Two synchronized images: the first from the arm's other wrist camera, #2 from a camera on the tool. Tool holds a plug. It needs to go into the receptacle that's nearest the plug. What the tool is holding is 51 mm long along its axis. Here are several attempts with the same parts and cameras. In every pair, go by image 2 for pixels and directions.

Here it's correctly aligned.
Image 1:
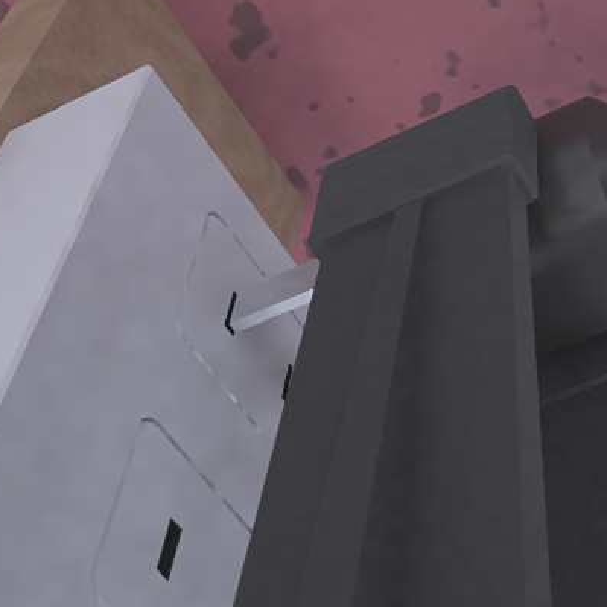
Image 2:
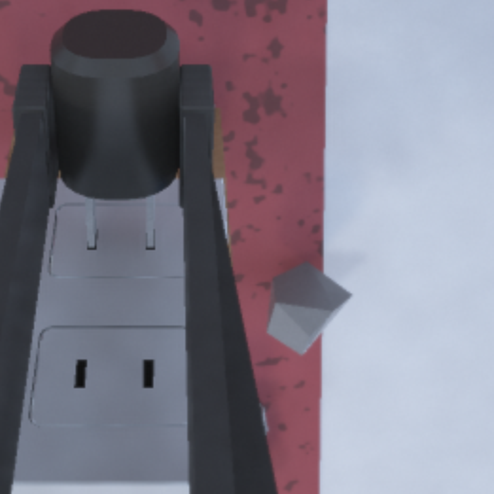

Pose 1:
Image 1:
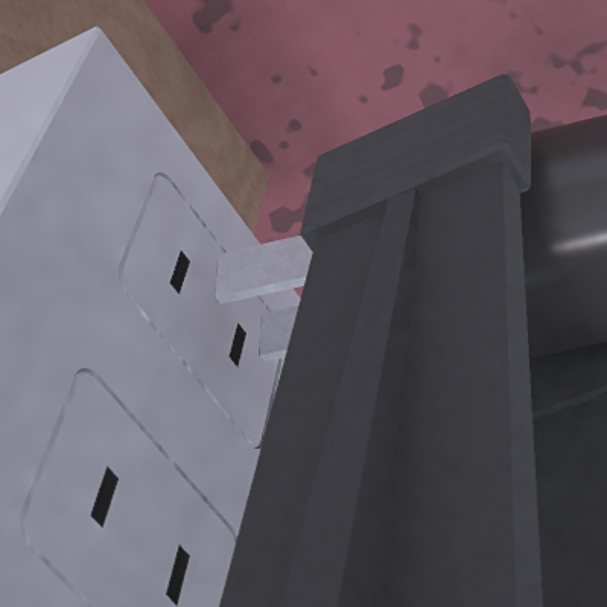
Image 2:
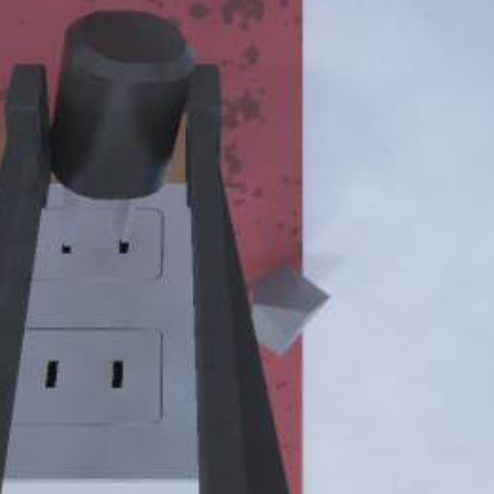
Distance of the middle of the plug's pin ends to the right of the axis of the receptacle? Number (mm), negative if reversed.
0

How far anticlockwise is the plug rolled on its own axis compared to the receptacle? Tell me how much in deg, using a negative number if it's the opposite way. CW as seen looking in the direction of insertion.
16

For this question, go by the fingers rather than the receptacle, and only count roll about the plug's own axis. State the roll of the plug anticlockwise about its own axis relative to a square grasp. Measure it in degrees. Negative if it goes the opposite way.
16
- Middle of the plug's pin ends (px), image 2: (93, 235)
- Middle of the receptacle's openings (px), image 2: (95, 242)
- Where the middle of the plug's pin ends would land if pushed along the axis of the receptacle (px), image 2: (93, 252)
